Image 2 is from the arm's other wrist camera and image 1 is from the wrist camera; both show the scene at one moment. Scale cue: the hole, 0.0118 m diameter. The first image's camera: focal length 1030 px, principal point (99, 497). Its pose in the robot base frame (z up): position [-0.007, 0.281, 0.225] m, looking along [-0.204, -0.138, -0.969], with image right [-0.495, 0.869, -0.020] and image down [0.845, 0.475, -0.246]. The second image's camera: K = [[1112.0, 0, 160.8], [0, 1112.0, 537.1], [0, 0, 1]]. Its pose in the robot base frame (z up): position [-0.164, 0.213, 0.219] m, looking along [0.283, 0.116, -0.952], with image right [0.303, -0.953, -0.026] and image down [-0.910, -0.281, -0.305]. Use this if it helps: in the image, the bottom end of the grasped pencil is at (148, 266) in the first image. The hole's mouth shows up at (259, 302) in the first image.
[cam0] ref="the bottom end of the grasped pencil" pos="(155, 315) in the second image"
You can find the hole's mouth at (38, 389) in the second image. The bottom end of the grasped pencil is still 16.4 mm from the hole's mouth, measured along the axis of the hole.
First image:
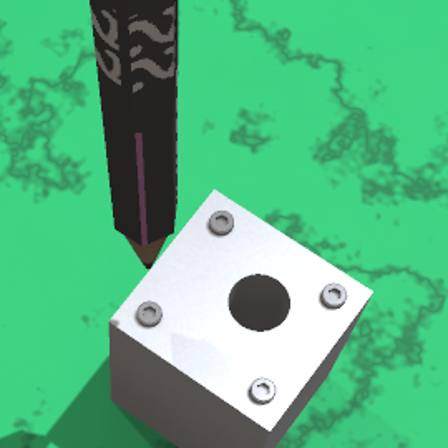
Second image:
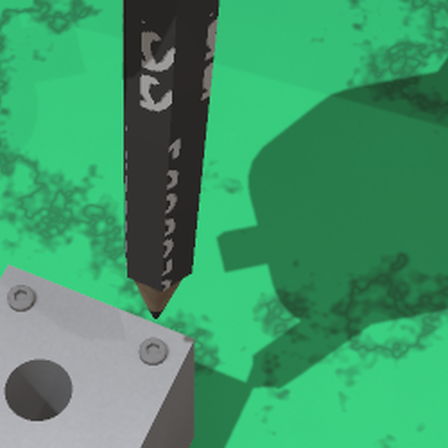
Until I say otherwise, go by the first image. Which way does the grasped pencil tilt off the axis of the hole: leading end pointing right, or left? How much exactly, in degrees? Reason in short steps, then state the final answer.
Leading end at (148, 266)
50 mm back along its center line: (139, 80)
If it were straight, that would be at (158, 84)
The difference has a component of 20.4 px left
At about 7.82 px/mm, that's 20.4 / 7.82 = 2.6 mm
Its rear end leans asin(2.6 / 50) = 3° that way, so its leading end points right
So: Right, 3°

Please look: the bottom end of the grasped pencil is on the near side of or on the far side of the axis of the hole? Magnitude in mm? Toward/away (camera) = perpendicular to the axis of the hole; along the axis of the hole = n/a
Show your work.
The first image: leading end at (148, 266), hole at (259, 302)
The second image: leading end at (155, 315), hole at (38, 389)
Let g be the gap along the axis, d the offset away from the first image's camera, and s the offset to the right in the first image
s ≈ -20.9 mm
In the first image it looks 0.8 mm out along the axis: 0.44 g + 0.89 d + 0.11 s = 0.8
In the second image it looks 6.1 mm out along the axis: 0.44 g - 0.86 d + 0.25 s = 6.1
Solving: g = 16.6 mm, d = -4.7 mm
So: Near side, 4.7 mm
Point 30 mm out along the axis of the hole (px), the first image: (283, 222)
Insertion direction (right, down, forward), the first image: [0.02, 0.25, 0.97]
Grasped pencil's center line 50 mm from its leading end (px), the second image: (165, 106)
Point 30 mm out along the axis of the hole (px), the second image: (12, 302)
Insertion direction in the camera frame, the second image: [0.03, 0.30, 0.95]
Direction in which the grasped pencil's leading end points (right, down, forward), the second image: [-0.03, 0.30, 0.95]
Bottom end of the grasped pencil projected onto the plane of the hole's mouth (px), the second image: (158, 362)
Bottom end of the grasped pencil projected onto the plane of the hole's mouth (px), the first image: (146, 306)

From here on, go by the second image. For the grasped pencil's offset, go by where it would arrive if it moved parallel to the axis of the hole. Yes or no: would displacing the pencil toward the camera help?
Yes

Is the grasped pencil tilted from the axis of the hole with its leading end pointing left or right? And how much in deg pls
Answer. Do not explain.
Left, 3°

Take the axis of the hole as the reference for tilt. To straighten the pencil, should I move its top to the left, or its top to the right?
Top to the left
